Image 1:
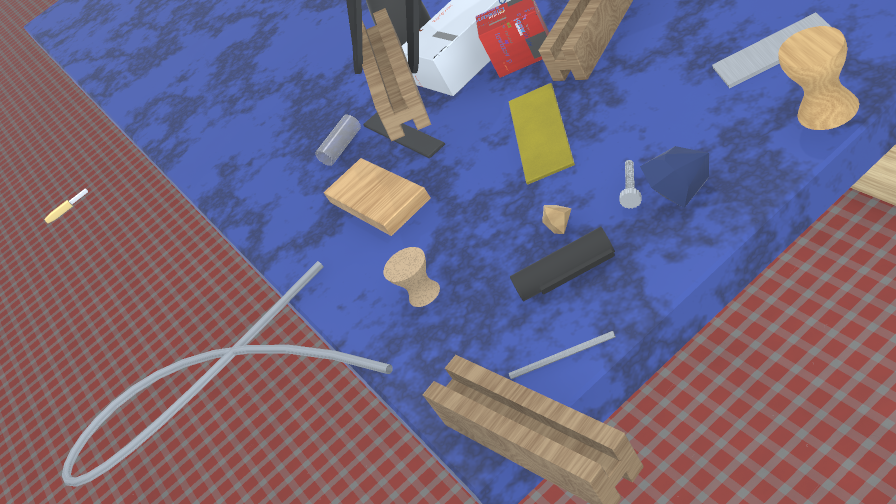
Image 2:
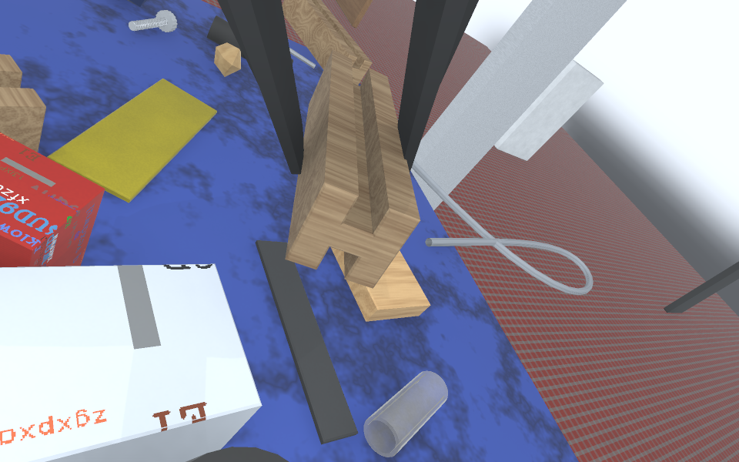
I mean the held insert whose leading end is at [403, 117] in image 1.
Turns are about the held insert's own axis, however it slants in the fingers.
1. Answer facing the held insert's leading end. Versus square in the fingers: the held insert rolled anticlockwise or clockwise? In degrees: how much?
26 degrees anticlockwise
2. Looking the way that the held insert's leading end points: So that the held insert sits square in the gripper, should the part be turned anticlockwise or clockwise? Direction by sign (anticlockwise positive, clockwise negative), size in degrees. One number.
26
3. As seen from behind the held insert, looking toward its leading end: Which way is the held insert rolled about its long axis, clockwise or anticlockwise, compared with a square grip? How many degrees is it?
26 degrees clockwise
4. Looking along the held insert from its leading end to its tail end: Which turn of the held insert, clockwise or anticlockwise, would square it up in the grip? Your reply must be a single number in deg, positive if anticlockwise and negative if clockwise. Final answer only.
-26
